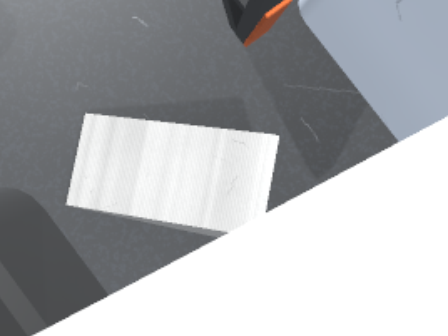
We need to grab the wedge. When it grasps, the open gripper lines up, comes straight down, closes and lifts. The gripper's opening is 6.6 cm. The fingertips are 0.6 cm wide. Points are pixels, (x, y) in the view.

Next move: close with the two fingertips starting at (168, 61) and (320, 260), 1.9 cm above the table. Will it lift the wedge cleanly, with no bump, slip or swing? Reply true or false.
false
